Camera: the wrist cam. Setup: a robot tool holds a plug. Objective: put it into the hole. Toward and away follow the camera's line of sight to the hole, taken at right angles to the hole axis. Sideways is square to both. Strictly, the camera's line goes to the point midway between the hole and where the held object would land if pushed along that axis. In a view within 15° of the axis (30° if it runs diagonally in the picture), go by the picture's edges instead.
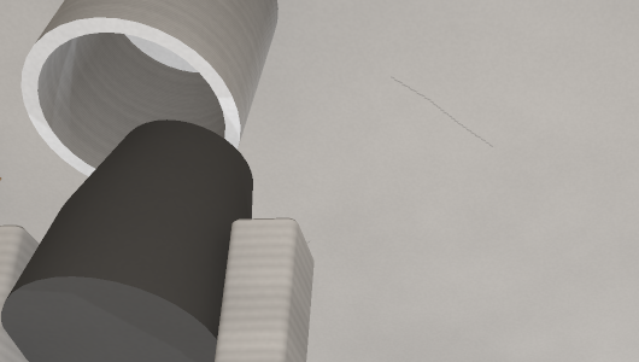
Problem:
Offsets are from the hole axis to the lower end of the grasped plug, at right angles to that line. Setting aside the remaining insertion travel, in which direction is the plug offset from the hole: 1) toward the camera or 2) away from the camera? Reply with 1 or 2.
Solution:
2
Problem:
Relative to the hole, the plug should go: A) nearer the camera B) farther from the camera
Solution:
A
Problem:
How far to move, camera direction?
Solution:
4 mm toward the camera.
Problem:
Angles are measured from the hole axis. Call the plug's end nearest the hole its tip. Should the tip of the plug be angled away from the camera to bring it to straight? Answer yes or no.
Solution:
yes
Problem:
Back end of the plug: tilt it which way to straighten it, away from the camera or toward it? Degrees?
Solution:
Toward the camera, 6.1°
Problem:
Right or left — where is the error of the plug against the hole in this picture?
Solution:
Right
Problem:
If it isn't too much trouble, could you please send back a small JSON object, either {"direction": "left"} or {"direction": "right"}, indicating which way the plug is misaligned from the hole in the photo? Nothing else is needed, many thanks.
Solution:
{"direction": "right"}
